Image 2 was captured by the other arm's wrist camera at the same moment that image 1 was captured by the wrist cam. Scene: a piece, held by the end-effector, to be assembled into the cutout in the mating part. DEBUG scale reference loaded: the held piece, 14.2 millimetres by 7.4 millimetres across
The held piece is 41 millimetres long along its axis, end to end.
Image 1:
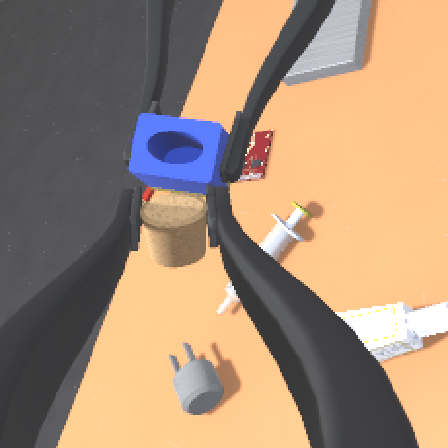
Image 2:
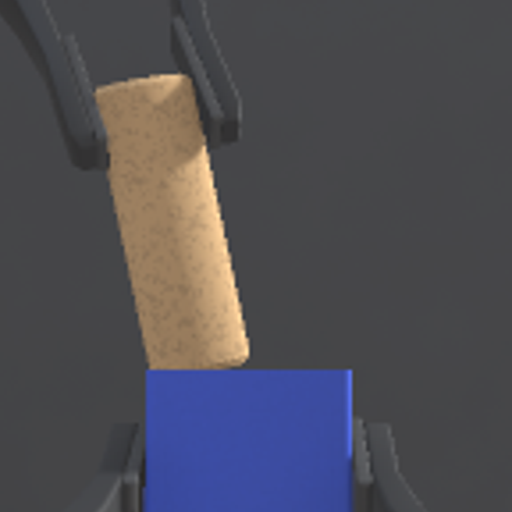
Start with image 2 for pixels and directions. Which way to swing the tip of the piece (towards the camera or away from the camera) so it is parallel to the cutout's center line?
Towards
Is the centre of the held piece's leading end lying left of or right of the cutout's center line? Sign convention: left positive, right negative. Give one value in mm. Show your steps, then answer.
Tip at (202, 372), cutout at (250, 373)
Gap along the axis ≈ 1.6 mm
Pushed straight in, it lands at (202, 383)
Its miss has a component of 47.9 px left
Scale that way ≈ 7.81 px/mm
Offset = 47.9 / 7.81 = 6.1 mm
Answer: +6.1
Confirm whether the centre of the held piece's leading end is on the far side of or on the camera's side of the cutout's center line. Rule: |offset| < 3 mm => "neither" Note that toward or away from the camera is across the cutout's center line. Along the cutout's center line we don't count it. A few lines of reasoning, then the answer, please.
Image 2: tip at (202, 372), cutout at (250, 373)
Image 1: tip at (178, 253), cutout at (174, 147)
Let g be the gap along the axis, d the offset away from image 2's camera, and s the offset to the right in image 2
s ≈ -6.1 mm
In image 2 it looks 0.1 mm out along the axis: 1.0 g - 0.05 d = 0.1
In image 1 it looks -18.2 mm across the axis (right is positive): -0.79 d - 0.62 s = -18.2
Solving: g = 1.5 mm, d = 27.8 mm
Answer: Far side
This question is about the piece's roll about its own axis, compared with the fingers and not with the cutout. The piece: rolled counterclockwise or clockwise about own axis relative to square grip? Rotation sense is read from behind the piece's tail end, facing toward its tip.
Counterclockwise
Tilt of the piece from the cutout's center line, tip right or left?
Right
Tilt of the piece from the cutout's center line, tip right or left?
Right
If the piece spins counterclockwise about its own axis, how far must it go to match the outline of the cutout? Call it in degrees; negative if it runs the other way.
-19
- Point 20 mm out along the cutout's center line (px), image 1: (153, 125)
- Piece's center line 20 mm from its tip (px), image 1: (176, 233)
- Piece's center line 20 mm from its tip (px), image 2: (172, 229)
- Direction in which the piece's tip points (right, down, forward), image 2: [0.21, 0.98, 0.01]
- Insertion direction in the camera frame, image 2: [0.00, 0.99, -0.12]
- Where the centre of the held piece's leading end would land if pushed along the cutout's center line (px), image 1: (180, 254)
